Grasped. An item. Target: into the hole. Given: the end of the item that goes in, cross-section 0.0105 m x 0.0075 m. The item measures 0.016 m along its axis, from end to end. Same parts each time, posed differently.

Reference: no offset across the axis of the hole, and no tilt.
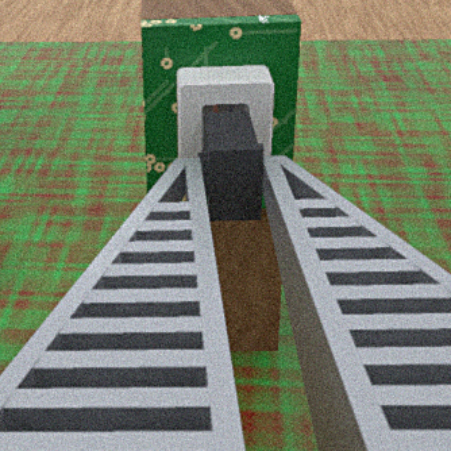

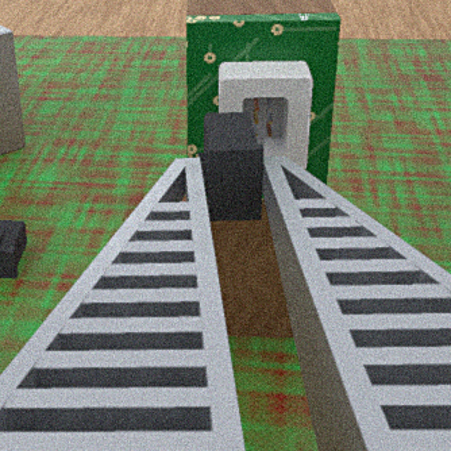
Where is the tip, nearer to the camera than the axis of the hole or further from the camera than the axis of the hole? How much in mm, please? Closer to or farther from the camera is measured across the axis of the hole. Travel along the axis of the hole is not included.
3 mm nearer

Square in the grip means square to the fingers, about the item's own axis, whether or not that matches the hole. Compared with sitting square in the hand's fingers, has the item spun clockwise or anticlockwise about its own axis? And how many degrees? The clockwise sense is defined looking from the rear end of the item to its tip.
0.0°

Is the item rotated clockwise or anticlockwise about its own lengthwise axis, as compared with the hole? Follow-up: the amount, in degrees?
0.0°

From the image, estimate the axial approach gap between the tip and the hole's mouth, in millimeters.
10

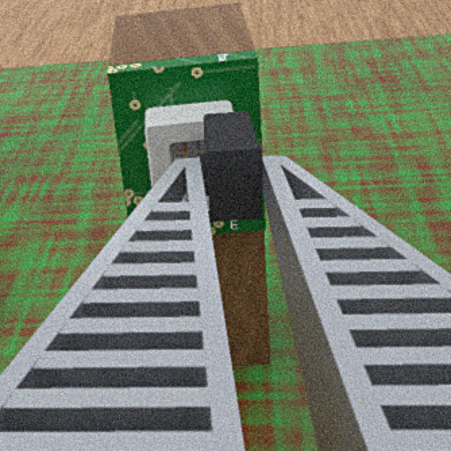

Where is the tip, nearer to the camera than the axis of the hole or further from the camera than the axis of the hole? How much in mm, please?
8 mm nearer

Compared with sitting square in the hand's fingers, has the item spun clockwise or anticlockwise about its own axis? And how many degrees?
2.1° anticlockwise

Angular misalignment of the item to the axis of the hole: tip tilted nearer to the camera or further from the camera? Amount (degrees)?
0.1° further

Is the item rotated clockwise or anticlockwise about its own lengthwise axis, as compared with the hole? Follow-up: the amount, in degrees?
2.4° clockwise

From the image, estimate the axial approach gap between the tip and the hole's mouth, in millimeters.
7

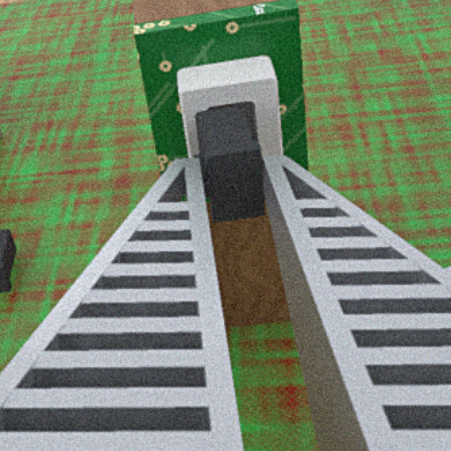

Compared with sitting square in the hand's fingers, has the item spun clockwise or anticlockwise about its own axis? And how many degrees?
5.5° anticlockwise

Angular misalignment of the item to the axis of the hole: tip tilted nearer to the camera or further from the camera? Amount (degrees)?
1.6° further

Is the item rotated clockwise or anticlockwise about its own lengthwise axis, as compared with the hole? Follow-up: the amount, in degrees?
2.2° clockwise

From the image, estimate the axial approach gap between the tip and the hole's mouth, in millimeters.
1

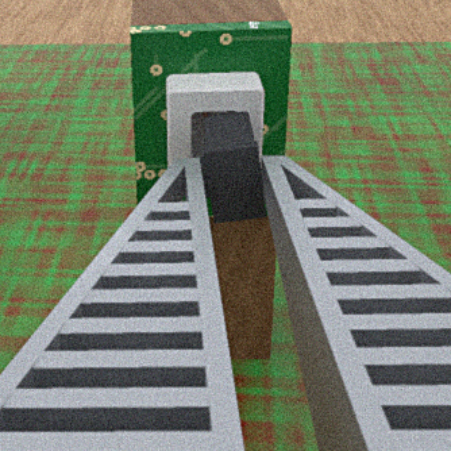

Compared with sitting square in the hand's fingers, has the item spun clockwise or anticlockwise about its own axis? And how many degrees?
7.9° anticlockwise

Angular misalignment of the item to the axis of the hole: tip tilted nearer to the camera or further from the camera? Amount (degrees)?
1.3° further

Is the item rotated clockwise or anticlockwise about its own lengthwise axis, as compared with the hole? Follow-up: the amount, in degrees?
8.0° anticlockwise

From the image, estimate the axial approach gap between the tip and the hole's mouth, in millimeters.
1

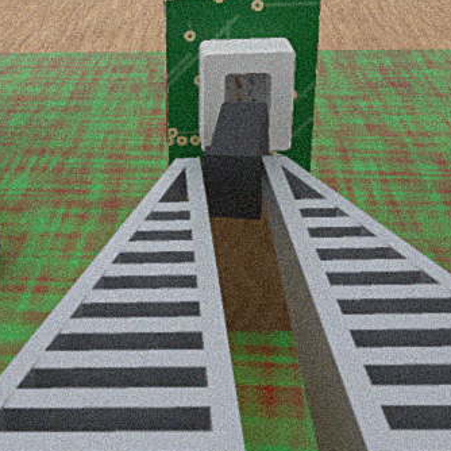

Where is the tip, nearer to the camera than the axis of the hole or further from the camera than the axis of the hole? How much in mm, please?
1 mm further

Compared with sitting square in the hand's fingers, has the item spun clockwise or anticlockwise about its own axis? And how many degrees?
5.0° anticlockwise

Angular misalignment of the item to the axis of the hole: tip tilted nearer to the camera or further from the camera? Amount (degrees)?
8.5° nearer

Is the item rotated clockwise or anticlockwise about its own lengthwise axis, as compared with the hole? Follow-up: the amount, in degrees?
3.6° anticlockwise

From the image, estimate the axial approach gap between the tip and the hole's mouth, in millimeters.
8

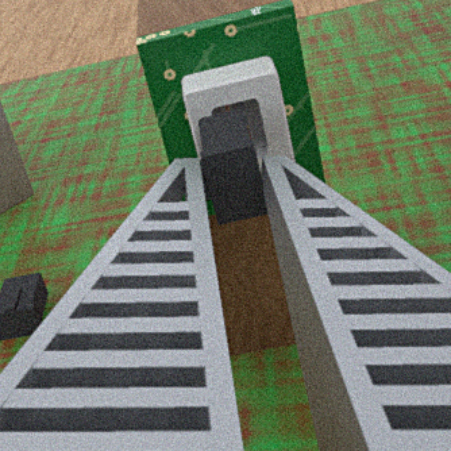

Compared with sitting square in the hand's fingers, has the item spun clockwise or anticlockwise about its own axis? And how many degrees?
13.3° anticlockwise

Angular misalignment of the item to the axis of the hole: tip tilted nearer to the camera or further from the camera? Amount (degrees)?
0.0°

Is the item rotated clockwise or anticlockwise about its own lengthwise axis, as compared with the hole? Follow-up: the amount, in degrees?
0.5° anticlockwise

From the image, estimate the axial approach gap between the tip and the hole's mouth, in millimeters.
2

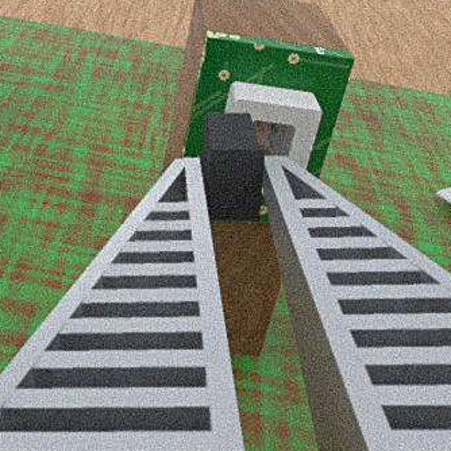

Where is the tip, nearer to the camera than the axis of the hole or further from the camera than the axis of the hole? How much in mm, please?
9 mm nearer

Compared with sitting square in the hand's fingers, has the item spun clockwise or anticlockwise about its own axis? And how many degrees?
2.1° clockwise

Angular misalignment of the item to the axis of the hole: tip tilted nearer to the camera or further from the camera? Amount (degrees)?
0.3° further

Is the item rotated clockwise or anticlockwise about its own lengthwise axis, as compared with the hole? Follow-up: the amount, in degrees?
8.8° anticlockwise

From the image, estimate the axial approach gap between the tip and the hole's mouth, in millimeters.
10
